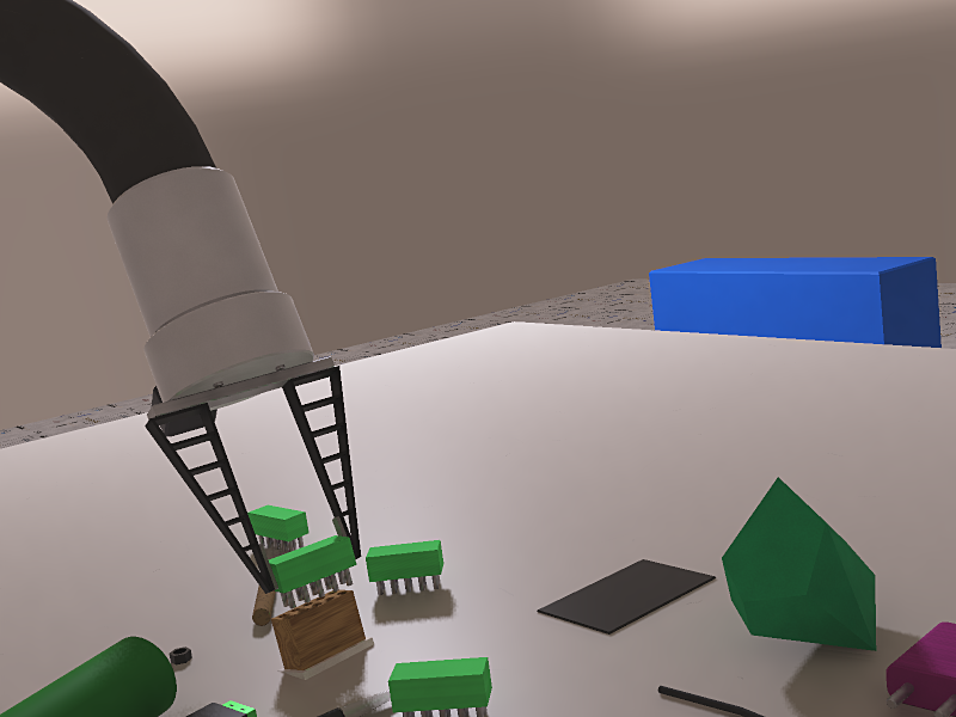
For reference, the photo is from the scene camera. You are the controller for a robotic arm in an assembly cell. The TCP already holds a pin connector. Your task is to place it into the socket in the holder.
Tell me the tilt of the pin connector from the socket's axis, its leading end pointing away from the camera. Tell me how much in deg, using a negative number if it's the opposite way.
1

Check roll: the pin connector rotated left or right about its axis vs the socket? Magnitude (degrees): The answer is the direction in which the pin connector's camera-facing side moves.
Left, 13°

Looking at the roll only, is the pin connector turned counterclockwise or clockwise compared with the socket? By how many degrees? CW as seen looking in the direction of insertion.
Clockwise, 13°

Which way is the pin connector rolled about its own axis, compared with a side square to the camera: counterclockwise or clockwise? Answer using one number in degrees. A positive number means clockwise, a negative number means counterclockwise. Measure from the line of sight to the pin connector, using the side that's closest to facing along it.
-21

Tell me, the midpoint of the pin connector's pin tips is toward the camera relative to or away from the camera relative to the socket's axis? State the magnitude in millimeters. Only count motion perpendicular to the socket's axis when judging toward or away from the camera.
Can't tell exactly from this view: probably between 2.0 mm toward and 9.0 mm away. I'd look again from closer, or from another side.

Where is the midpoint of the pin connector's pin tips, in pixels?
(318, 595)

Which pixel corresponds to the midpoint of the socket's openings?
(312, 604)

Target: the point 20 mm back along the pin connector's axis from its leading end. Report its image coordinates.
(308, 557)

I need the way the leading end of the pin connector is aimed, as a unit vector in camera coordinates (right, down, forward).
[0.25, 0.97, 0.07]

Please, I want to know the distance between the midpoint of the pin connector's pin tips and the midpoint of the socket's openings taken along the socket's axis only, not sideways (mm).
3.4 mm

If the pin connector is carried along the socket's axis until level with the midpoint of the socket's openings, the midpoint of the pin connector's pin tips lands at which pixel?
(320, 601)

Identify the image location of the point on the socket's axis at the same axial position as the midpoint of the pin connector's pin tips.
(310, 597)
